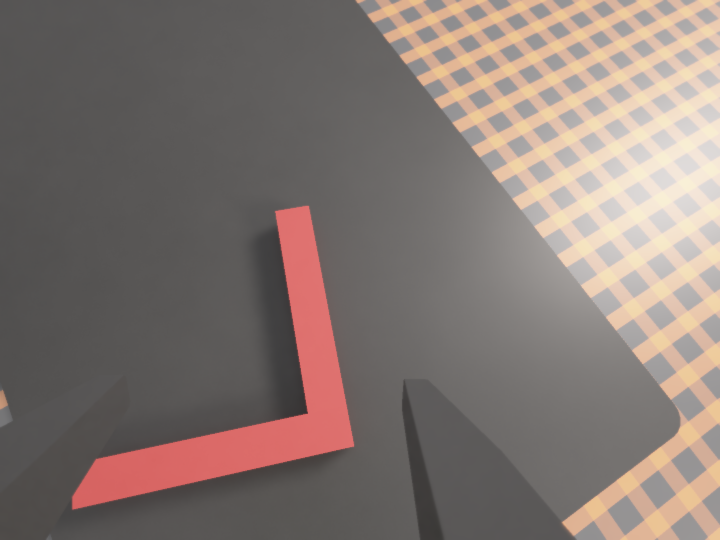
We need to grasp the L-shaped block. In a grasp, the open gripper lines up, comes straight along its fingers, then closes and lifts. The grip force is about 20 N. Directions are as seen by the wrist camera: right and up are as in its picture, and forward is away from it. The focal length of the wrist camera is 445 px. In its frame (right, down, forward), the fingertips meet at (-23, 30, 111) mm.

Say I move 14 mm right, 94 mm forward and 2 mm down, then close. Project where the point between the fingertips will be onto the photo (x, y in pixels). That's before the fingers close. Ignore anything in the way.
(340, 339)

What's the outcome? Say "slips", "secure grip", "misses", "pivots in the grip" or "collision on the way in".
secure grip

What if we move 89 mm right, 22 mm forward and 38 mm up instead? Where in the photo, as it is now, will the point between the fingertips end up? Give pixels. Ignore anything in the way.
(578, 244)

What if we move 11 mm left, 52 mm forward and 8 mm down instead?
(265, 373)
